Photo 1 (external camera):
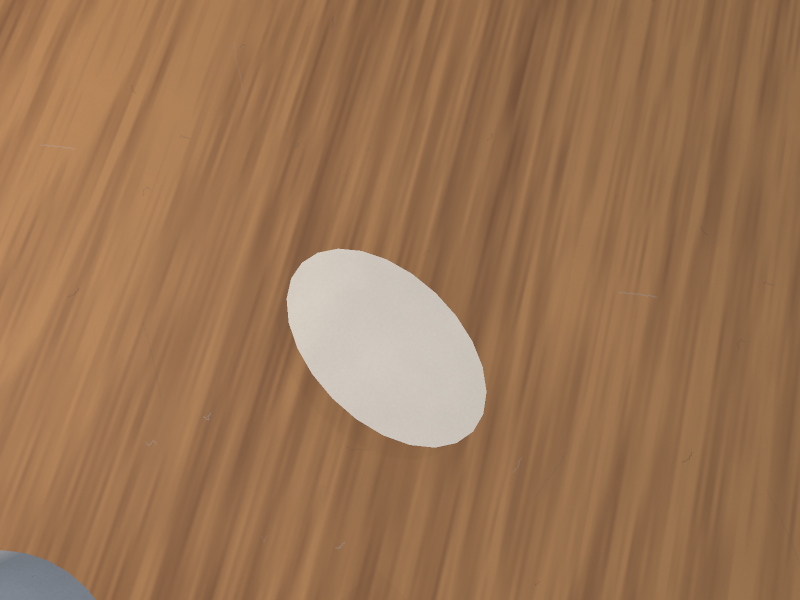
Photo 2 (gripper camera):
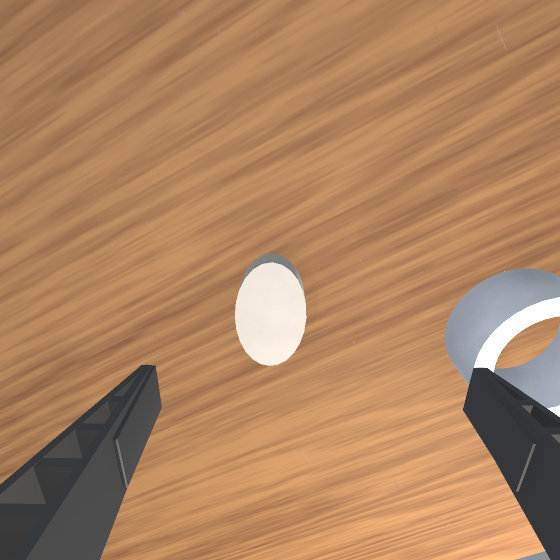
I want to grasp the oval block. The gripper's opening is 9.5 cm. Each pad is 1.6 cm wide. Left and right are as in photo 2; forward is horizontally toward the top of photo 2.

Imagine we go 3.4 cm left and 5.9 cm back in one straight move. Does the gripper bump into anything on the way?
No.
